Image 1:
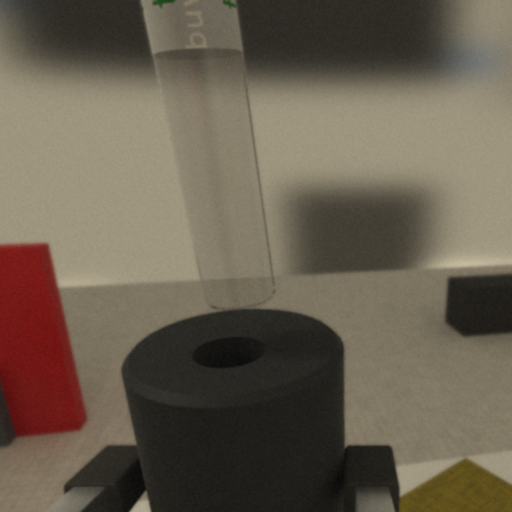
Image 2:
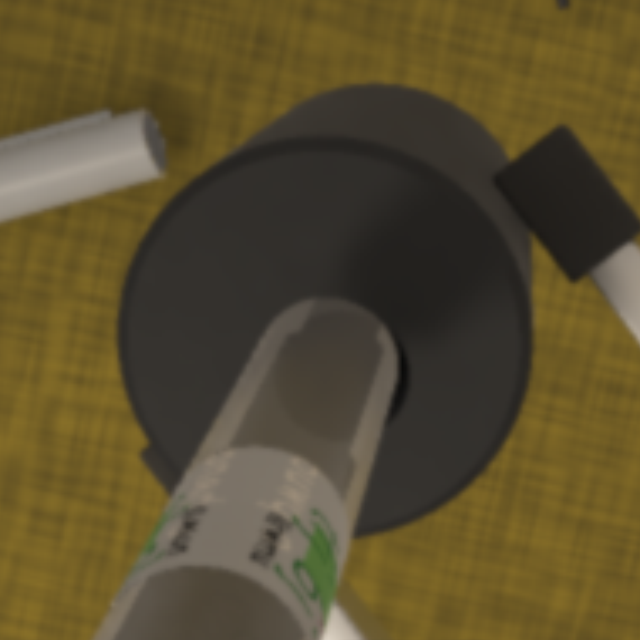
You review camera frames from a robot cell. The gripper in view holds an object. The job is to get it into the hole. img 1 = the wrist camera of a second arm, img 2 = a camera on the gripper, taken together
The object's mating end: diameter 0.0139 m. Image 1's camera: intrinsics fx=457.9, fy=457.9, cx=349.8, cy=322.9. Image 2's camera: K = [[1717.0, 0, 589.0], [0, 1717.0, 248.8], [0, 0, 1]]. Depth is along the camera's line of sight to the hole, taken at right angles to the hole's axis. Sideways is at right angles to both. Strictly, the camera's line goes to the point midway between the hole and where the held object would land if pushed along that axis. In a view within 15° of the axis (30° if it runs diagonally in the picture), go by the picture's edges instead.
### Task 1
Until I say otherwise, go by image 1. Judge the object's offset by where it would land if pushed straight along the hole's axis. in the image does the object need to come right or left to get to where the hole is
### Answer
left
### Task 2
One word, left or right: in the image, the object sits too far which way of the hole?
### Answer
right
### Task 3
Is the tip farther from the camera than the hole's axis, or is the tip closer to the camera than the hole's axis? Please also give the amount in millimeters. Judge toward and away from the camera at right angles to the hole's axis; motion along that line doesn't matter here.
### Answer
Farther, 2.6 mm
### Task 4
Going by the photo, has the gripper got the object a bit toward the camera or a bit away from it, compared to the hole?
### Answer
A bit away from the camera, 2.6 mm.
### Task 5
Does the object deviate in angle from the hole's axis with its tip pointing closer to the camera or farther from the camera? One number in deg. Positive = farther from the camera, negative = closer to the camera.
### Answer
+2
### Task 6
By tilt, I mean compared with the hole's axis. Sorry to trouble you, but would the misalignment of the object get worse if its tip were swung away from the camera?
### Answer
Yes
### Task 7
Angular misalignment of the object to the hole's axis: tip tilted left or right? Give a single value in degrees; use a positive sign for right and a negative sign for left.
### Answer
+4
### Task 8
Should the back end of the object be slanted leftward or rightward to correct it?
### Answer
It should be slanted rightward.
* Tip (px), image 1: [241, 298]
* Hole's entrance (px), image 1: [229, 351]
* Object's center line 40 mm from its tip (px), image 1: [201, 69]
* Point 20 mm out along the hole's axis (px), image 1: [218, 253]
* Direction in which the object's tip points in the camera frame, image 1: [0.06, 0.91, 0.42]
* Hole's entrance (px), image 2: [342, 376]
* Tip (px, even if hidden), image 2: [329, 361]
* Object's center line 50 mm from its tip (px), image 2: [239, 576]
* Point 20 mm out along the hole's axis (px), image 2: [320, 429]
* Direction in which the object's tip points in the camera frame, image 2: [-0.02, -0.25, 0.97]
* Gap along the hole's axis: 10.1 mm
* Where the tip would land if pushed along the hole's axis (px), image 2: [340, 338]
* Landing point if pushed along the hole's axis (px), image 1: [245, 344]
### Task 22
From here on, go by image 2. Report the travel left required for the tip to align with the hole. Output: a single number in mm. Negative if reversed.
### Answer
-1.8
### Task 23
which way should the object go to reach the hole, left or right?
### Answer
right
